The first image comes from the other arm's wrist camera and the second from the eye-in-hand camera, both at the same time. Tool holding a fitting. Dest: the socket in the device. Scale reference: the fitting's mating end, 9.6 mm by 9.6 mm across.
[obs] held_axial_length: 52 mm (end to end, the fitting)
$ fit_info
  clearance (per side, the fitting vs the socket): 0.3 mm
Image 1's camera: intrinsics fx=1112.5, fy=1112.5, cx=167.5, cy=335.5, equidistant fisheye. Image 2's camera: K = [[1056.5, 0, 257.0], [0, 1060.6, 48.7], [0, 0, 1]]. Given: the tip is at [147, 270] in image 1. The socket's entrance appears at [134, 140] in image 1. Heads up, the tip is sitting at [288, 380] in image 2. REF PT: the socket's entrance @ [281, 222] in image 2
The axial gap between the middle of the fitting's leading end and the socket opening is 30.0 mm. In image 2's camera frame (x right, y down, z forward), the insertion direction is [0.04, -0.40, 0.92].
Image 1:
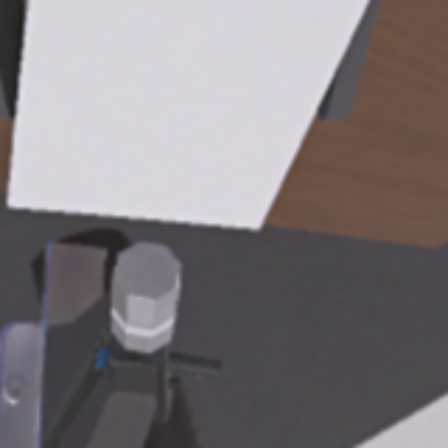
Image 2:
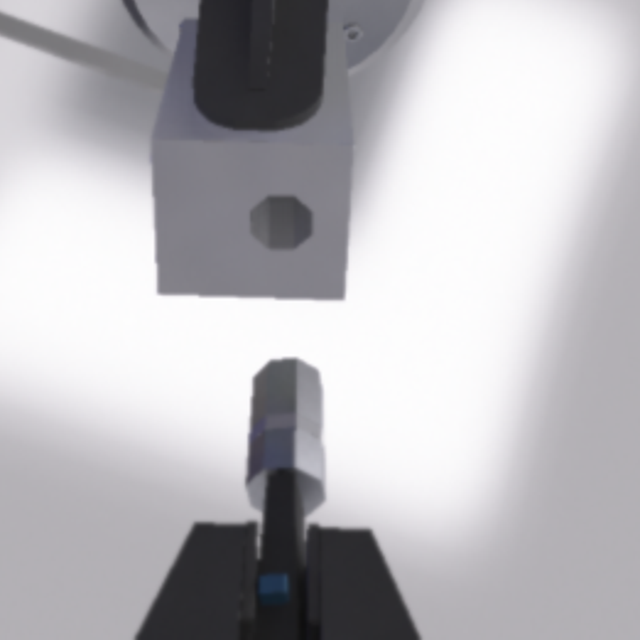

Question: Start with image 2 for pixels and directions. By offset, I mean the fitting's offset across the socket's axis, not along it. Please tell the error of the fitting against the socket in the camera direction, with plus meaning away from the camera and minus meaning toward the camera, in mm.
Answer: +6.4 mm
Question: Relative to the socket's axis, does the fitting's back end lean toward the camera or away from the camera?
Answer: away
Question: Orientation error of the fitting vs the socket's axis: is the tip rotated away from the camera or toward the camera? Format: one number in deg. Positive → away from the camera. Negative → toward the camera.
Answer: -7
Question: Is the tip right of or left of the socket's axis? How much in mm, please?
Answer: right, 1.8 mm
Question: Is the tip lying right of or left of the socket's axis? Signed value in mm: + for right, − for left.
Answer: 1.8
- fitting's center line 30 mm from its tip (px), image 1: [140, 354]
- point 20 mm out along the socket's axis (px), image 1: [113, 221]
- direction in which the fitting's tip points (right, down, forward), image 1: [0.06, -0.43, -0.90]
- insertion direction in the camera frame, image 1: [0.17, -0.42, -0.89]
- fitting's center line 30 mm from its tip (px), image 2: [283, 582]
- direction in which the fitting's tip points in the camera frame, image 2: [0.04, -0.51, 0.86]
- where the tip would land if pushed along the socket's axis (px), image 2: [290, 256]
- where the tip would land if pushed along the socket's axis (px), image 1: [185, 156]
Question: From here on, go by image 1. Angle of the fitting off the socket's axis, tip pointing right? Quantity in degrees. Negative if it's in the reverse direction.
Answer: -7
